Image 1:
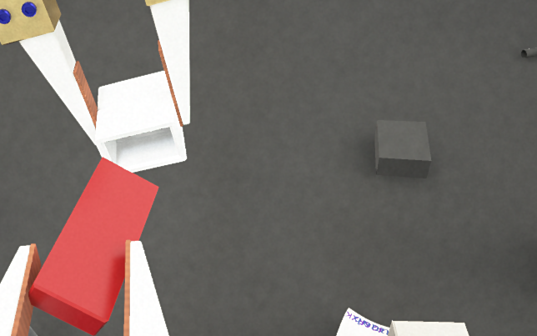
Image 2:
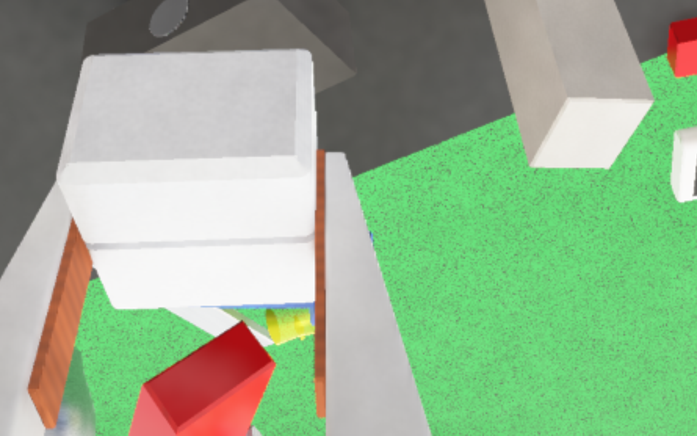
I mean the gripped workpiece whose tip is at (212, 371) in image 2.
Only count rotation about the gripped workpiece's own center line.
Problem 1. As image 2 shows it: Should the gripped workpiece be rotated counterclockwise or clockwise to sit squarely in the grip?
Clockwise

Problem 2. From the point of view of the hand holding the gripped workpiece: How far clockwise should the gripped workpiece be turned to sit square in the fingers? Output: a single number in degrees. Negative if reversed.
-27

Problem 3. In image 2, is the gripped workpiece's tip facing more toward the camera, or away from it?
Toward
